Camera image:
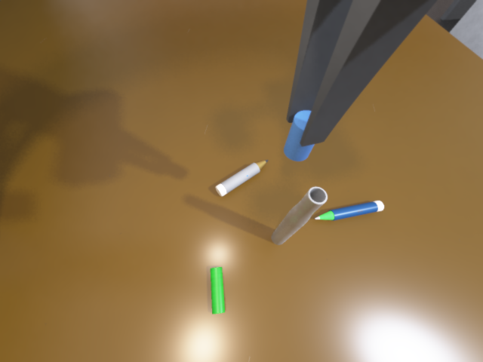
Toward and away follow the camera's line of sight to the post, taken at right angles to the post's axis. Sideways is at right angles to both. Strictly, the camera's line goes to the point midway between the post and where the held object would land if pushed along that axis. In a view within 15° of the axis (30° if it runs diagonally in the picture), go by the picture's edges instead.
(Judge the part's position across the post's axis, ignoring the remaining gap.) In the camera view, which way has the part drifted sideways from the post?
To the left
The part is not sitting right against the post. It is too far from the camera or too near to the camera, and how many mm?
Too far from the camera, by 21.9 mm.
